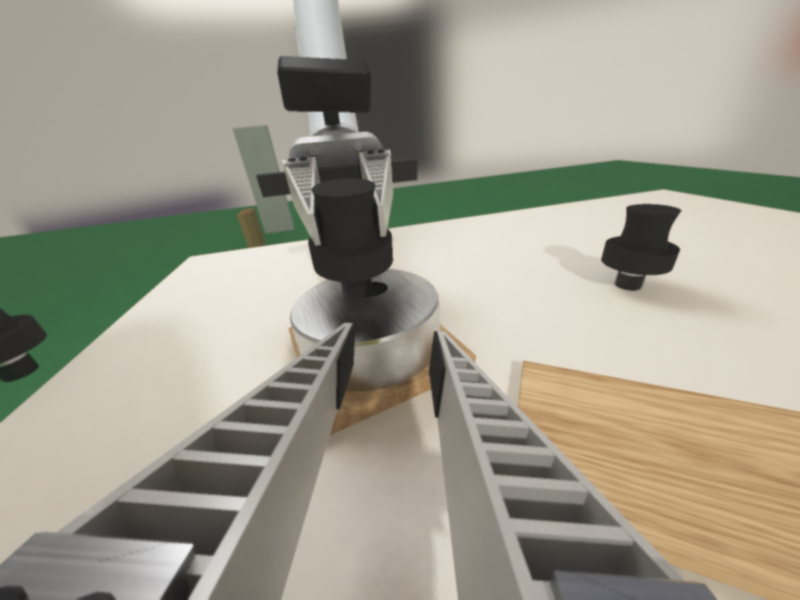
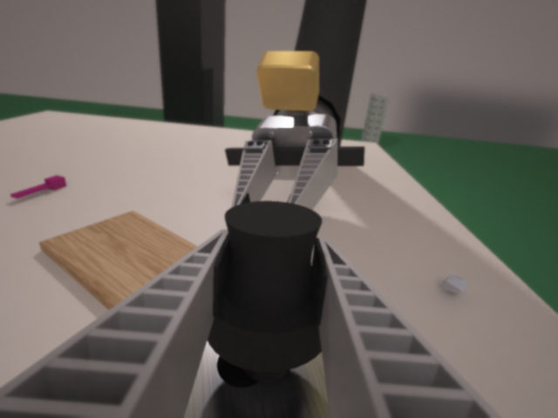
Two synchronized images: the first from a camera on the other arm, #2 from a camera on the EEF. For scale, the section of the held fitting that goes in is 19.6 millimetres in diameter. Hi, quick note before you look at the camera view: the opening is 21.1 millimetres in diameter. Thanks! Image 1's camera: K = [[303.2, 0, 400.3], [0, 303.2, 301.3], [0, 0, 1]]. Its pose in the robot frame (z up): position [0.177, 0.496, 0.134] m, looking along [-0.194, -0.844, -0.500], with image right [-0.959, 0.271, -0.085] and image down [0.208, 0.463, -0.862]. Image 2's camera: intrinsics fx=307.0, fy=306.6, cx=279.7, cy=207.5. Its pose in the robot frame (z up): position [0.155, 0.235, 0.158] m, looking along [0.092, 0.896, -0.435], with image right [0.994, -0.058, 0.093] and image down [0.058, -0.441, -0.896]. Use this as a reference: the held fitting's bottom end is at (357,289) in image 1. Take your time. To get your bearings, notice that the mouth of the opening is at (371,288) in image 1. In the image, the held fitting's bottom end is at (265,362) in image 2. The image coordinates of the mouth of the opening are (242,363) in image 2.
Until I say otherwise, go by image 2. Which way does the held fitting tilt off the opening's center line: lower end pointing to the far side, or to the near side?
Near side

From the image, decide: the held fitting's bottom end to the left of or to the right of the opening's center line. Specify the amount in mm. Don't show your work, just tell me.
Right, 9 mm

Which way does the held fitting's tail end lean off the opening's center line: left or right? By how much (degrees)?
Left, 2°

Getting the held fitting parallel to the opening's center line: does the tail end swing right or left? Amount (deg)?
Right, 2°
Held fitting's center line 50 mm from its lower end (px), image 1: (347,213)
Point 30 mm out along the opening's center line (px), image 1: (365,244)
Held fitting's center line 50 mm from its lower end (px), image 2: (271,254)
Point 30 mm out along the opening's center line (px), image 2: (246,308)
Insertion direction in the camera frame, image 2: [-0.09, 0.90, 0.43]
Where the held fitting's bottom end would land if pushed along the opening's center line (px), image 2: (265,364)
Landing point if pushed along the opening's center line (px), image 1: (357,291)
